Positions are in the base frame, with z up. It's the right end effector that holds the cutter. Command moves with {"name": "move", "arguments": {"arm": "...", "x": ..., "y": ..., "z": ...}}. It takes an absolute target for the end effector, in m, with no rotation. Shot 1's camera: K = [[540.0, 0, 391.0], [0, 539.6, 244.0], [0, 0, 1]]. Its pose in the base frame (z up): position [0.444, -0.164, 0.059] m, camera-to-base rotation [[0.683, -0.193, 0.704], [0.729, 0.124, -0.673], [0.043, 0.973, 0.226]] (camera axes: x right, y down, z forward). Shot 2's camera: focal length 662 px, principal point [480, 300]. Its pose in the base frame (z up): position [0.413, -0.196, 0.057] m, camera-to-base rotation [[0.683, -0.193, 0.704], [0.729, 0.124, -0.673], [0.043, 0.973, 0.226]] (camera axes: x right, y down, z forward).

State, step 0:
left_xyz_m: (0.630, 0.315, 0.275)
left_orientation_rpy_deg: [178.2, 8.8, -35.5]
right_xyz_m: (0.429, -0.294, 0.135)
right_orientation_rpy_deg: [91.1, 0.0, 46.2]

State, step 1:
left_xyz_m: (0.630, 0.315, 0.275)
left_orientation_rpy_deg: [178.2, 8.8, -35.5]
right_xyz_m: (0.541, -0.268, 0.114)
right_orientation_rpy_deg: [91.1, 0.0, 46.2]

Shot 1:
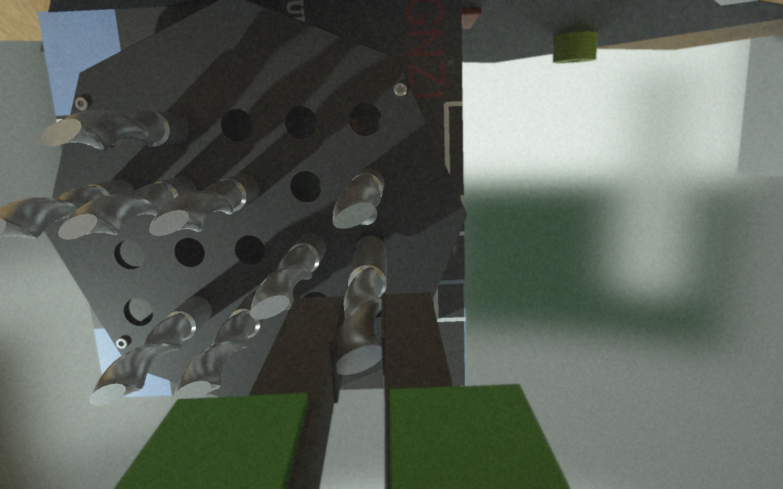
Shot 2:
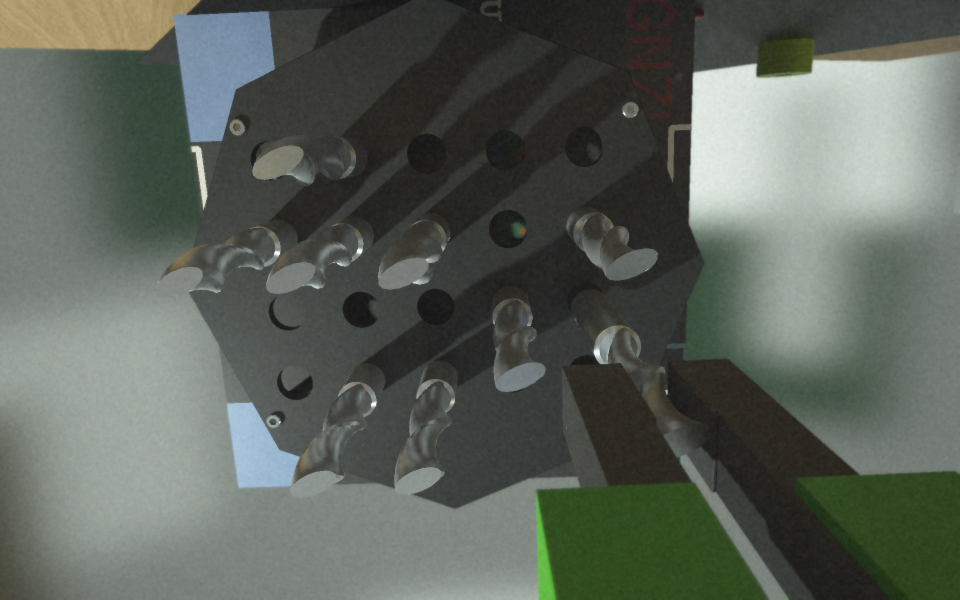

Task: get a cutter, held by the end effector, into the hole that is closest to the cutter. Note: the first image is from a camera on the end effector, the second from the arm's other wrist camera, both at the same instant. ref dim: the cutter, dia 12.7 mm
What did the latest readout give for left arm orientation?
[178.2, 8.8, -35.5]
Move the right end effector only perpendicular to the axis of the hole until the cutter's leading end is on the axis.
{"name": "move", "arguments": {"arm": "right", "x": 0.541, "y": -0.268, "z": 0.114}}
